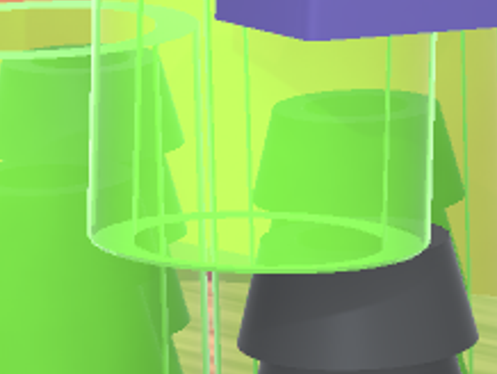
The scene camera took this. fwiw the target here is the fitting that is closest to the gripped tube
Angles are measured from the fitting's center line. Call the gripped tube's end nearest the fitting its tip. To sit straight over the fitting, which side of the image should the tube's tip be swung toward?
Right
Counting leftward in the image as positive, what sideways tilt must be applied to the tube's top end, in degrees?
3°
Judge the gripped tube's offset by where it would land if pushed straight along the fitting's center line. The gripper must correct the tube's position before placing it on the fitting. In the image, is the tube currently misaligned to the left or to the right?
To the left
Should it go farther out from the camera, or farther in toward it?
Farther out from the camera, 4 mm.
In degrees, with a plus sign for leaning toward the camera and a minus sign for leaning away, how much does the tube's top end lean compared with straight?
-2°
